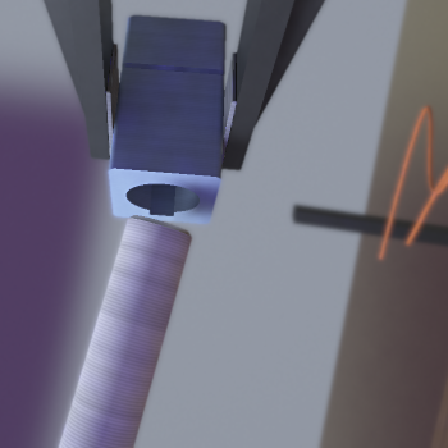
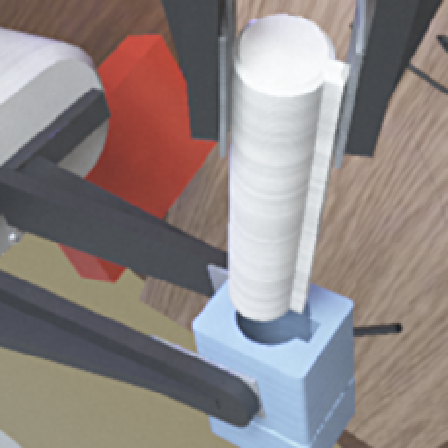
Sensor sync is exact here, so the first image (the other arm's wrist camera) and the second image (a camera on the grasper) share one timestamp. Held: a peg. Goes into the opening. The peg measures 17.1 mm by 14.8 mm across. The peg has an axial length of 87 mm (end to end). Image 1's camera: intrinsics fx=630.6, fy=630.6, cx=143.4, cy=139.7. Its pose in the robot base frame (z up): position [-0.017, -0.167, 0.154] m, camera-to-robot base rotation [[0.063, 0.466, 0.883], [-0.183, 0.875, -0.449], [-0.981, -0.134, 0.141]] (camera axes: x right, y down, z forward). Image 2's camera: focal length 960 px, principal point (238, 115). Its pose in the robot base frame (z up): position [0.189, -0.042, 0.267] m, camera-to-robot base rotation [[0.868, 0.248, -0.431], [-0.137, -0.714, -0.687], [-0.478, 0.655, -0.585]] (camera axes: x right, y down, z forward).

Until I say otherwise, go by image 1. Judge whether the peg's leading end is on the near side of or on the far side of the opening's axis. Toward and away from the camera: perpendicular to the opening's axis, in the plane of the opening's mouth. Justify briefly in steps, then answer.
Image 1: tip at (161, 223), opening at (162, 198)
Image 2: tip at (262, 290), opening at (272, 314)
Let g be the gap along the axis, d the offset away from image 1's camera, and s the offset to the right in image 1
s ≈ 0.1 mm
In image 1 it looks 5.5 mm out along the axis: 0.93 g + 0.38 d = 5.5
In image 2 it looks -1.6 mm across the axis (right is positive): 0.8 d + 0.59 s = -1.6
Solving: g = 6.8 mm, d = -2.1 mm
=> Near side

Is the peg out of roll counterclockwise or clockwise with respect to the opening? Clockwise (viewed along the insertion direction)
Counterclockwise

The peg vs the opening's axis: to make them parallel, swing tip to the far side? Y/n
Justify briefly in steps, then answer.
If it were straight, the peg would be seen about 70° from end-on
It's seen about 85° from end-on
Its tail end leans 85 - 70 = 15° to the far side, so its tip points to the near side
=> Yes

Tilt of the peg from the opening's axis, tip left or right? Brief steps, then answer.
Tip at (161, 223)
30 mm back along its center line: (121, 362)
If it were straight, that would be at (149, 367)
The difference has a component of 30.0 px left
At about 4.93 px/mm, that's 30.0 / 4.93 = 6.1 mm
Its tail end leans asin(6.1 / 30) = 12° that way, so its tip points right
=> Right

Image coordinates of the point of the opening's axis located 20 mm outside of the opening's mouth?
(155, 286)

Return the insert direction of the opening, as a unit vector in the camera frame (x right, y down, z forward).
[0.09, -0.88, 0.46]

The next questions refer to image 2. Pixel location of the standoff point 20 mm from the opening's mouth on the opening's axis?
(265, 252)

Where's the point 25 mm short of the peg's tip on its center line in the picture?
(266, 240)

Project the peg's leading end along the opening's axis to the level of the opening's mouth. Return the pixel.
(264, 310)

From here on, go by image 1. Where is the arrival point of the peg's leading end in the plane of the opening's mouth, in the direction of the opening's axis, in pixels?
(163, 195)

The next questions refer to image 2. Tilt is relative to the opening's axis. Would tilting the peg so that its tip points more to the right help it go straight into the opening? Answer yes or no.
yes
